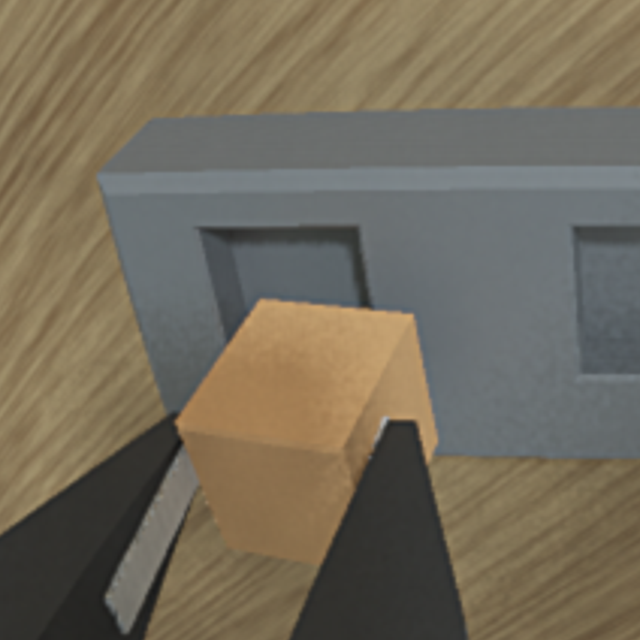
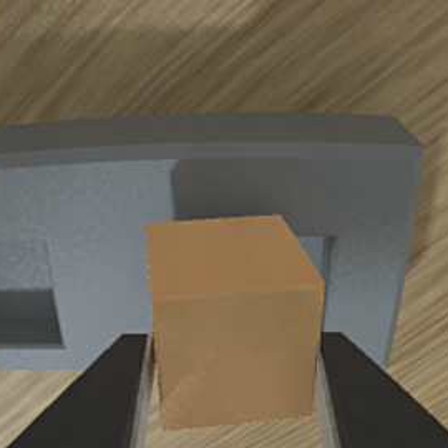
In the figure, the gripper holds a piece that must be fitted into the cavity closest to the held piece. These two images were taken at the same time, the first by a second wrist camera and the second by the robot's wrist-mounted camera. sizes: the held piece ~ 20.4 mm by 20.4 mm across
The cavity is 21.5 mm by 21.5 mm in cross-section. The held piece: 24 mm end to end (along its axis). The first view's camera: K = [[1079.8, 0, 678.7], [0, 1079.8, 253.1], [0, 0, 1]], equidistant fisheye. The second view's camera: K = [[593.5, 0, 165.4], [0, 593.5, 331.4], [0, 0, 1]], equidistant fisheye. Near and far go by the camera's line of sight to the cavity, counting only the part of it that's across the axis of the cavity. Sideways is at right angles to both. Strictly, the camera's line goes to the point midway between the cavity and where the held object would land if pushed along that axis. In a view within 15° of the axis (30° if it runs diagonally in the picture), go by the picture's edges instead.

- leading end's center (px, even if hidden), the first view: [351, 369]
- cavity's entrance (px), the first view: [289, 304]
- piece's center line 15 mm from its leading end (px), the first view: [306, 451]
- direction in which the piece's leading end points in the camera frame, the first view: [0.14, -0.56, 0.82]
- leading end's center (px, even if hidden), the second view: [214, 278]
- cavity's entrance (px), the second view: [266, 294]
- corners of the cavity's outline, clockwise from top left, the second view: [201, 238], [334, 238], [322, 344], [204, 345]
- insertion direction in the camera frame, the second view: [0.07, -0.59, 0.81]
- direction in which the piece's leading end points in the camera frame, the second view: [-0.06, -0.52, 0.85]
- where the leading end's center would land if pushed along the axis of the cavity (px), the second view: [214, 262]
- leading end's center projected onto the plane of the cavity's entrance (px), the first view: [361, 346]

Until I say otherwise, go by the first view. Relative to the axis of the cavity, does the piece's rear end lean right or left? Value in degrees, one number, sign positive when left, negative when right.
5

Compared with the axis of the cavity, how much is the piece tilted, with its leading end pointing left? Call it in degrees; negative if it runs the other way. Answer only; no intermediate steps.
-5

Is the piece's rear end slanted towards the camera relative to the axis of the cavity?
no

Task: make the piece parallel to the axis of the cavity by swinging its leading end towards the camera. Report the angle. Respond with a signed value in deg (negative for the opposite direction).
-7

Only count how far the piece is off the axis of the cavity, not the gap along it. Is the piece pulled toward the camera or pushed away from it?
pushed

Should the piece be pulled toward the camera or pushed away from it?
pulled

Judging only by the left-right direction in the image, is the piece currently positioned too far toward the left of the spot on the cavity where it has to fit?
No

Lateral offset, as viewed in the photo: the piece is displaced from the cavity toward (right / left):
Right

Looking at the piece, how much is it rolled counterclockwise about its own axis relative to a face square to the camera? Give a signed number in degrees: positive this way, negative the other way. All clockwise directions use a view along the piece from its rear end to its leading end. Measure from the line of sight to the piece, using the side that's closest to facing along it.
33
